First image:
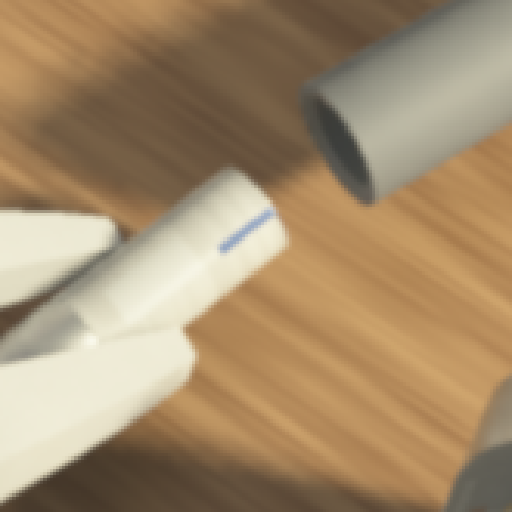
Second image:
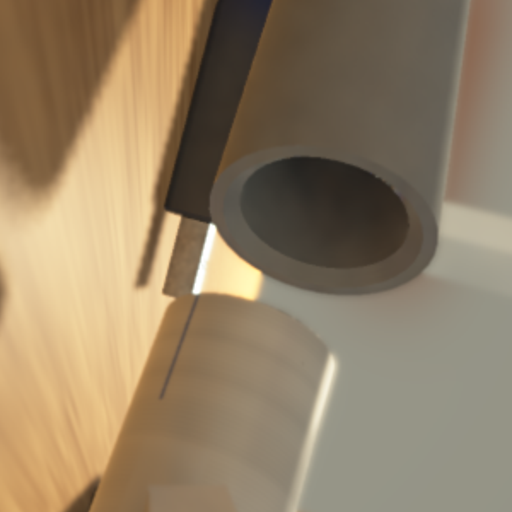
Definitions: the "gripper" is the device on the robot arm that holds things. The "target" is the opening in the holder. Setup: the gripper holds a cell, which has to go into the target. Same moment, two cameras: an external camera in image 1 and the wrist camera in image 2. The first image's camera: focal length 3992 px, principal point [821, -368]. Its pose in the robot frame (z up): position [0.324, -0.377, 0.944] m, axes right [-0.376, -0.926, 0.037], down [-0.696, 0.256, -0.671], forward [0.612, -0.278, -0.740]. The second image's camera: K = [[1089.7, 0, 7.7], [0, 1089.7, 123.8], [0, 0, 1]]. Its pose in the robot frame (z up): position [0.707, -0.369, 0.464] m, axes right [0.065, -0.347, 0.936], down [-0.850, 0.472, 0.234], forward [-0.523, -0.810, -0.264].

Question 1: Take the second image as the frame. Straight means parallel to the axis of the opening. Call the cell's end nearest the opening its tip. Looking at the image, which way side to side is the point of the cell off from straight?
Right
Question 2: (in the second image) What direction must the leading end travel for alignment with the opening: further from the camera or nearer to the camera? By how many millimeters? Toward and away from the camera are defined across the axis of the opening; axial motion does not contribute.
0.0 mm
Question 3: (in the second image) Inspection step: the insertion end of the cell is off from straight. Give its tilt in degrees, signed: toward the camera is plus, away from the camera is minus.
6.5°
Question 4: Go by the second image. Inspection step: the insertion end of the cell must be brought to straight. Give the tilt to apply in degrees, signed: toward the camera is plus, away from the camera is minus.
-6.5°
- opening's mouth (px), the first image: [336, 145]
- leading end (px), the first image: [256, 206]
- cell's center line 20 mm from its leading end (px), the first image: [146, 291]
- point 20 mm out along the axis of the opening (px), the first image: [217, 214]
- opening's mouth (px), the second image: [319, 225]
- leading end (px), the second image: [248, 338]
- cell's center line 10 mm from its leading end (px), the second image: [213, 447]
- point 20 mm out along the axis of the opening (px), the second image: [276, 415]
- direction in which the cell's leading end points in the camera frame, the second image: [0.39, -0.75, 0.54]
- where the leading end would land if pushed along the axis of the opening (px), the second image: [280, 215]
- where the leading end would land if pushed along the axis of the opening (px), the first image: [338, 159]
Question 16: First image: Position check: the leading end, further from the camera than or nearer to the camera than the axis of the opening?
further
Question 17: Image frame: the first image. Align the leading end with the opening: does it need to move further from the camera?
no
